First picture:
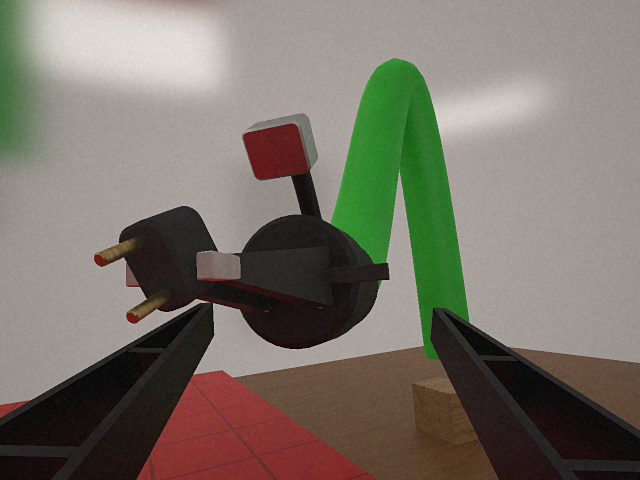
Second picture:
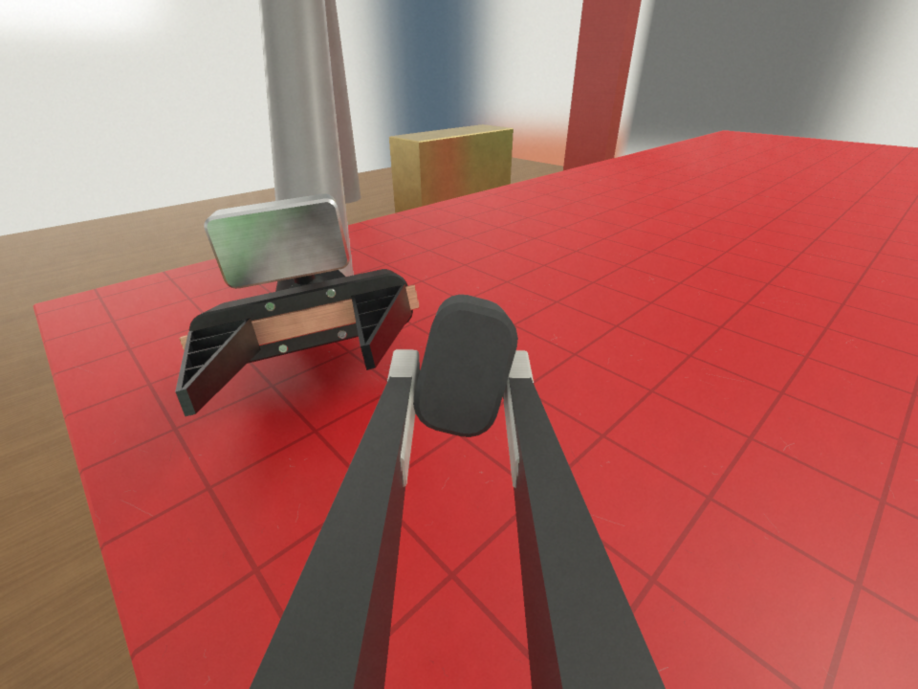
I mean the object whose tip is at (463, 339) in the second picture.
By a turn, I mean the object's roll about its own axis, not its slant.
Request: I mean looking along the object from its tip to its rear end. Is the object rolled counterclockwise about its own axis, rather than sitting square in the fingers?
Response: Yes

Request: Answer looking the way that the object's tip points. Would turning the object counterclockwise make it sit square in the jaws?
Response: Yes
